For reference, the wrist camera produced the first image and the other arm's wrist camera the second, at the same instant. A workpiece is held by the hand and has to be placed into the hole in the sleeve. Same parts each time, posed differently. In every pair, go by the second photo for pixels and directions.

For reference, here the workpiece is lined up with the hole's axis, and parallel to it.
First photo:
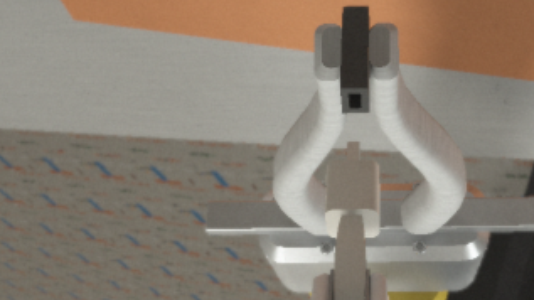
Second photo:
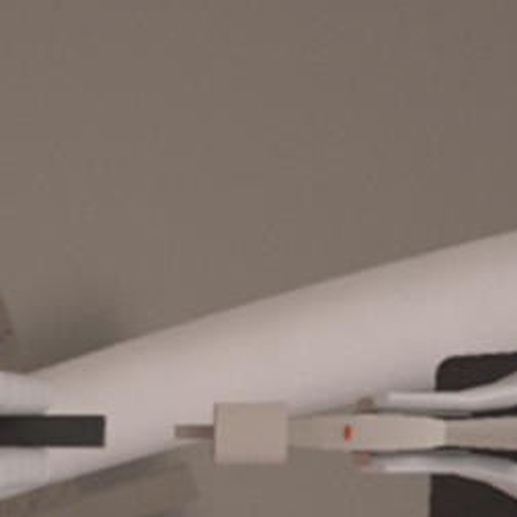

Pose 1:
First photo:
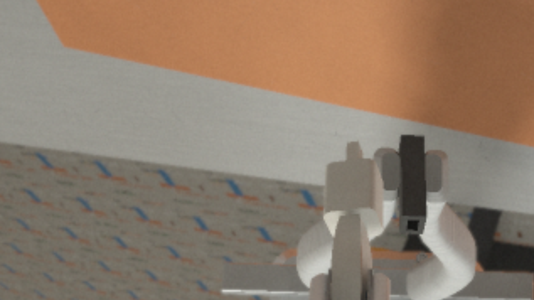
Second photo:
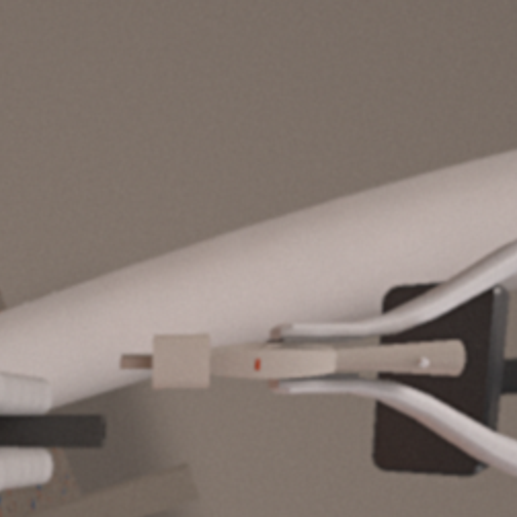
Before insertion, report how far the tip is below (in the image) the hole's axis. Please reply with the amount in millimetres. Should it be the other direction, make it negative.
-13.5
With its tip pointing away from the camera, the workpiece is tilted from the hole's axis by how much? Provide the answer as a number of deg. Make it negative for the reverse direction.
0
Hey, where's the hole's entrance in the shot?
[104, 431]
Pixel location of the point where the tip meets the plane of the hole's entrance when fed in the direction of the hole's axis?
[118, 361]

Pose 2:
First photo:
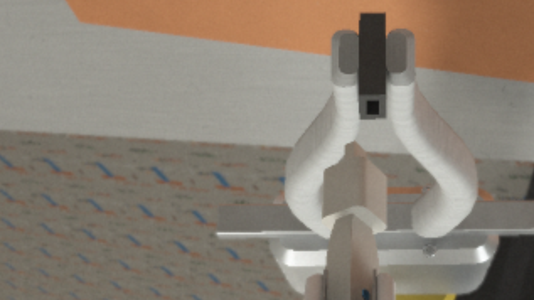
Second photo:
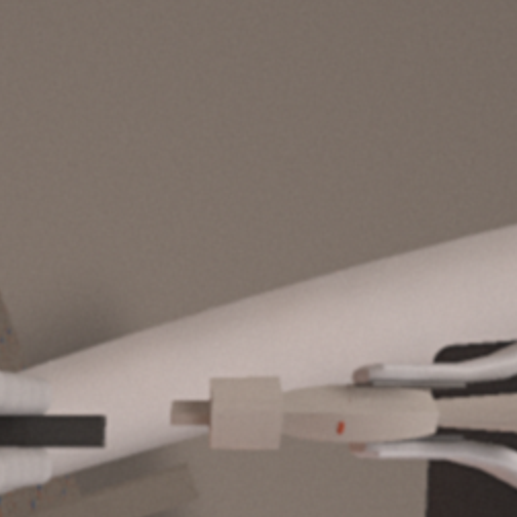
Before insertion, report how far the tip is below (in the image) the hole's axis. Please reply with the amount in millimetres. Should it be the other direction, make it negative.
-3.3
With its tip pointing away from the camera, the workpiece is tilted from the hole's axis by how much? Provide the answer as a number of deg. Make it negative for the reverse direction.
0
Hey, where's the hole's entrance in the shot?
[104, 431]
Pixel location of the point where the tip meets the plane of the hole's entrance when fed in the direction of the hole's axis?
[104, 412]

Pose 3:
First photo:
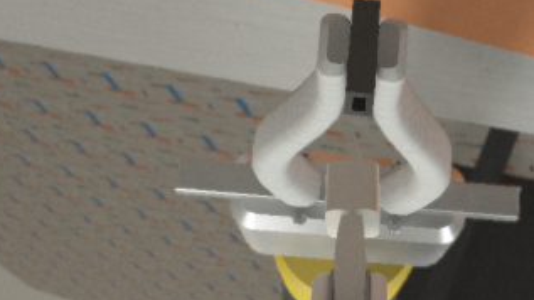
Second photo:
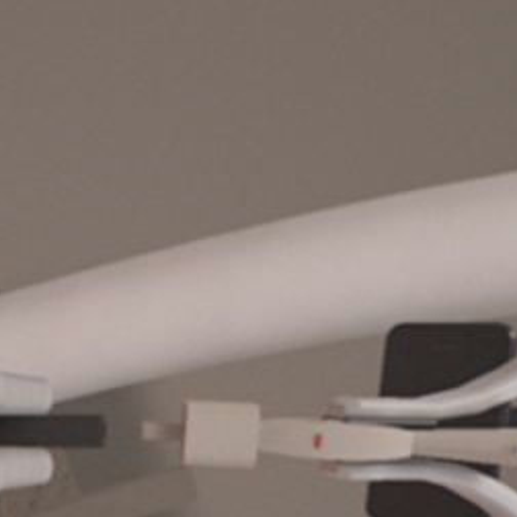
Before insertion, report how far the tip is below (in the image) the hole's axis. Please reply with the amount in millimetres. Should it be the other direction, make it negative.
-0.3
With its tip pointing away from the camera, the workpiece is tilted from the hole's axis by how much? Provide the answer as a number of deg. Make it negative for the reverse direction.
-5
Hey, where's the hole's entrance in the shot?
[104, 431]
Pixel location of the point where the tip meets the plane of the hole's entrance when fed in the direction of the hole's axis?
[101, 429]
